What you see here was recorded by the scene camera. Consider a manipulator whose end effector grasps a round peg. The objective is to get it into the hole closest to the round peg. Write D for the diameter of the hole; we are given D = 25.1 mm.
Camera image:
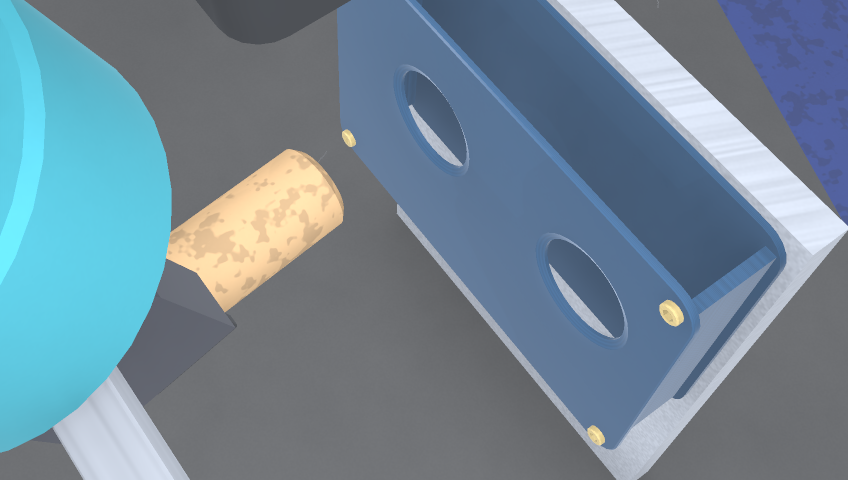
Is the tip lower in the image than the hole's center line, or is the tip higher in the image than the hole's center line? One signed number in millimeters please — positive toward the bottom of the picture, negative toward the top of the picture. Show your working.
Tip at [318, 182], hole at [430, 121]
Gap along the axis ≈ 30.1 mm
Pushed straight in, it lands at [428, 119]
Its miss has a component of 3.1 px toward the top of the picture
Scale that way ≈ 4.37 px/mm
Offset = 3.1 / 4.37 = 0.7 mm
So: -0.7

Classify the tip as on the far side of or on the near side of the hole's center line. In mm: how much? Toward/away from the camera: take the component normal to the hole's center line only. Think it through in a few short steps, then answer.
Tip at [318, 182], hole at [430, 121]
Gap along the axis ≈ 30.1 mm
Pushed straight in, it lands at [428, 119]
Its miss has a component of 0.6 px to the far side
Scale that way ≈ 1.66 px/mm
Offset = 0.6 / 1.66 = 0.4 mm
So: 0.4 mm to the far side

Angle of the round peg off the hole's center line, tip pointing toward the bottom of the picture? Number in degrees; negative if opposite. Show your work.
Tip at [318, 182]
30 mm back along its center line: [210, 263]
If it were straight, that would be at [200, 251]
The difference has a component of 14.6 px toward the bottom of the picture
At about 4.75 px/mm, that's 14.6 / 4.75 = 3.1 mm
Its rear end leans asin(3.1 / 30) = 6° that way, so its tip points toward the top of the picture
So: -6

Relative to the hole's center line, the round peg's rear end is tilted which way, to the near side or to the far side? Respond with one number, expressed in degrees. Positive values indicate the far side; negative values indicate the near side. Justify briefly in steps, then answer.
If it were straight, the round peg would be seen about 74° from end-on
It's seen about 71° from end-on
Its rear end leans 74 - 71 = 3° to the near side, so its tip points to the far side
So: -3

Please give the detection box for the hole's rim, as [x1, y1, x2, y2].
[398, 72, 463, 169]

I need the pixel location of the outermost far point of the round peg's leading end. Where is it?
[309, 189]

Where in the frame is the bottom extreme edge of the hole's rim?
[457, 168]

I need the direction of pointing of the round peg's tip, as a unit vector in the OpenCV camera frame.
[0.73, -0.58, 0.36]

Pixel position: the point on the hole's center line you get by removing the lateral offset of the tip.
[321, 185]
